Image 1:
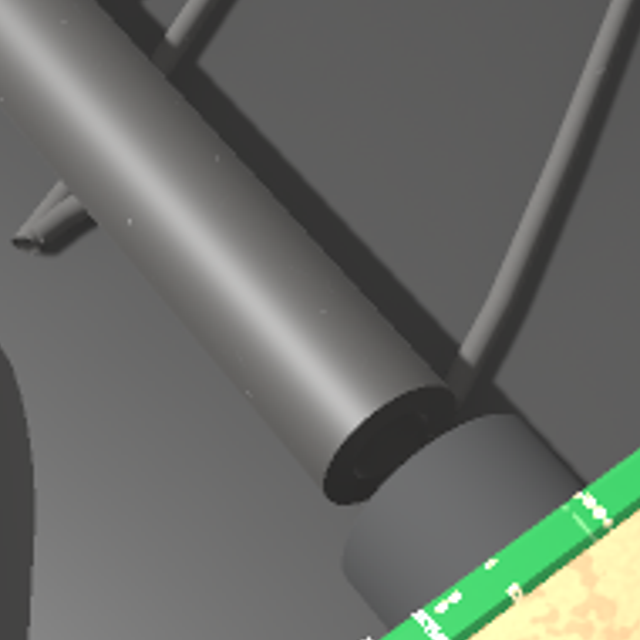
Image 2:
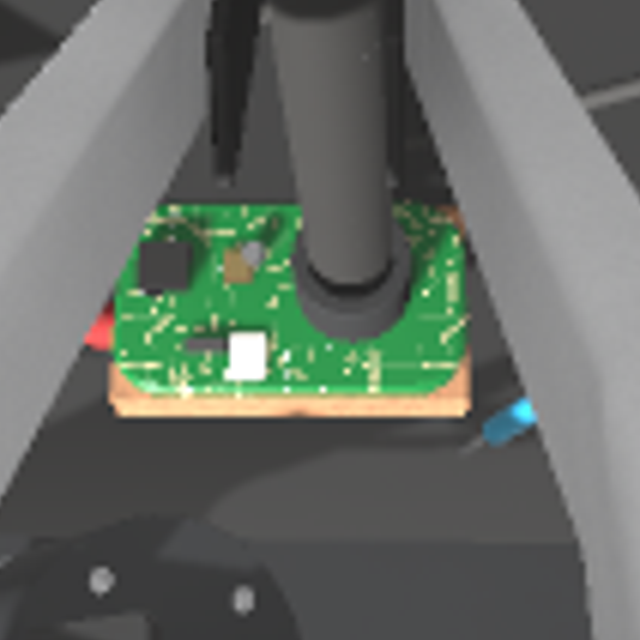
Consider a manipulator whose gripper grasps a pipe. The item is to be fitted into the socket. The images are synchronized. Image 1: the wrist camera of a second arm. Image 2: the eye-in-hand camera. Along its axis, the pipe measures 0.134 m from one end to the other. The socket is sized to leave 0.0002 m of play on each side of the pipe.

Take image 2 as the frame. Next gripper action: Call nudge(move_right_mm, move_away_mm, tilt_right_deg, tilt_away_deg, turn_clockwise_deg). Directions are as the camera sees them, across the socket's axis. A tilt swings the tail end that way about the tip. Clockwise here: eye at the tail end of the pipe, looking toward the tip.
nudge(0.0, -0.1, 0, 0, 0)
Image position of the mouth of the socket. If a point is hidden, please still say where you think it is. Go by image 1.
(437, 498)
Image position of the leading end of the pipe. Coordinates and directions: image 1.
(391, 445)
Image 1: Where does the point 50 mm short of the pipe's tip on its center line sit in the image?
(129, 145)
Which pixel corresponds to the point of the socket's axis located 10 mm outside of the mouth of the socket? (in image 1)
(378, 430)
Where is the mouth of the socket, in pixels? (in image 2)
(351, 257)
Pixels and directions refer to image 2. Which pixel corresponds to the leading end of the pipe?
(350, 242)
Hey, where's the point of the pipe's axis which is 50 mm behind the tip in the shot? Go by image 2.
(340, 130)
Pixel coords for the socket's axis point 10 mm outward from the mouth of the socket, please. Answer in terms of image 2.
(349, 238)
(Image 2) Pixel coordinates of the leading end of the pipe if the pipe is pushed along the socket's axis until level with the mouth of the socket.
(351, 256)
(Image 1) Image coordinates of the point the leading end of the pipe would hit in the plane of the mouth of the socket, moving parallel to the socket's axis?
(437, 499)
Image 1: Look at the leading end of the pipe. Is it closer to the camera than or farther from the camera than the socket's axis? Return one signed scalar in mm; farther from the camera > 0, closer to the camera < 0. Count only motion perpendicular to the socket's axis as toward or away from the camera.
+0.1
